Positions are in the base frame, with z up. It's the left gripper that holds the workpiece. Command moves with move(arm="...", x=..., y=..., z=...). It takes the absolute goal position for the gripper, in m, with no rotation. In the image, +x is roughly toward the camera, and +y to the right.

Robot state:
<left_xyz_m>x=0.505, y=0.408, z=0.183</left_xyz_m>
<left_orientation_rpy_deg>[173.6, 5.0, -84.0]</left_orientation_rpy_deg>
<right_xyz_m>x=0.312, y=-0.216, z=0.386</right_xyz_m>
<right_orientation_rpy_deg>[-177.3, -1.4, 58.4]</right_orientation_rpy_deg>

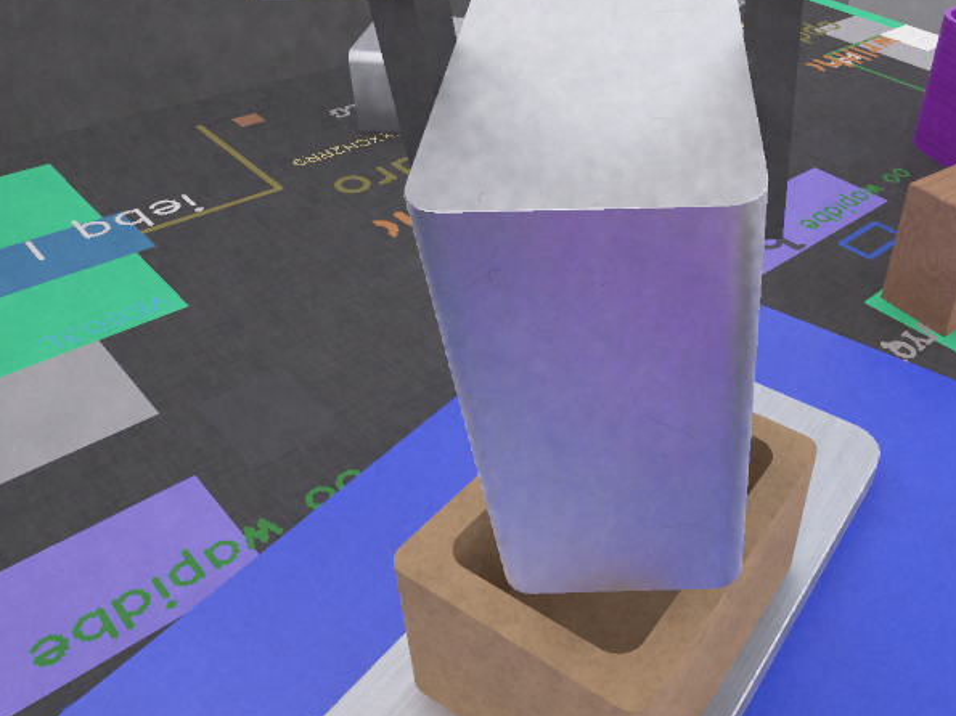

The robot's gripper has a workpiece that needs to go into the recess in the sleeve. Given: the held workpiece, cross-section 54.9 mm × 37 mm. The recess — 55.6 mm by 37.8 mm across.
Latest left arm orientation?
[173.6, 5.0, -84.0]

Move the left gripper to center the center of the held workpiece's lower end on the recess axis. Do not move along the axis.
move(arm="left", x=0.505, y=0.408, z=0.183)
